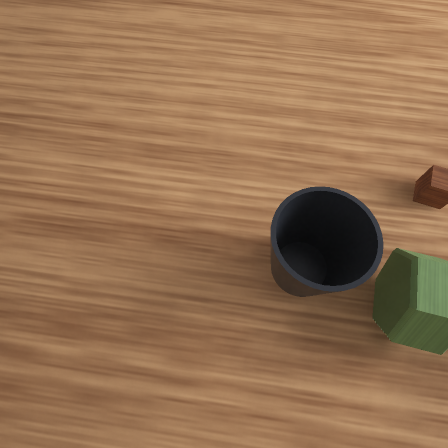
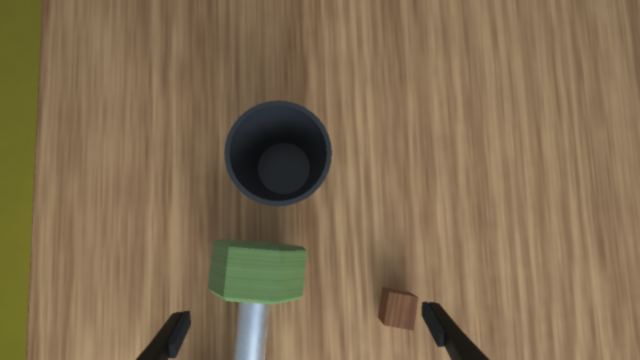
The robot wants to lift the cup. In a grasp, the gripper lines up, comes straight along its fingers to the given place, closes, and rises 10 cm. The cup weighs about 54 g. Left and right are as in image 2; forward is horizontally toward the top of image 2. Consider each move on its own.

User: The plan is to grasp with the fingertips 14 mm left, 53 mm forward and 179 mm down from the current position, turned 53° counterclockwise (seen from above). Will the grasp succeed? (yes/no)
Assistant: no

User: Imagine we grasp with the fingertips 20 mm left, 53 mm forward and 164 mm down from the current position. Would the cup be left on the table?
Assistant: Yes

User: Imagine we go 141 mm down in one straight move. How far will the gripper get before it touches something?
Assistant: All the way

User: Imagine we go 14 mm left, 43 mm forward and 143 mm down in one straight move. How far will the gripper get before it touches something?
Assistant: All the way
